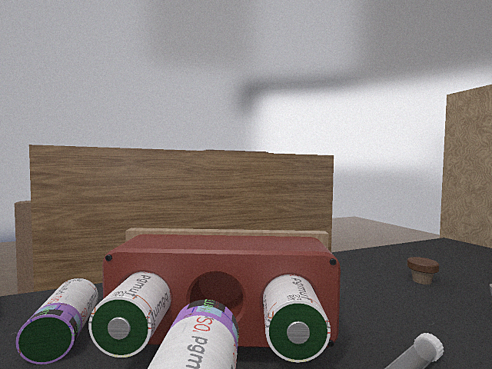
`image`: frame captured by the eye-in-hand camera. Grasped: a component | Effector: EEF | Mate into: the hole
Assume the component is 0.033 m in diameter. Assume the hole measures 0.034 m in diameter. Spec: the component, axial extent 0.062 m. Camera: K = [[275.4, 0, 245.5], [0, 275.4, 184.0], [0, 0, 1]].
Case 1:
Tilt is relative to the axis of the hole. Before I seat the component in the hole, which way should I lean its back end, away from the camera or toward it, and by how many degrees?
Away from the camera, by 2 degrees.
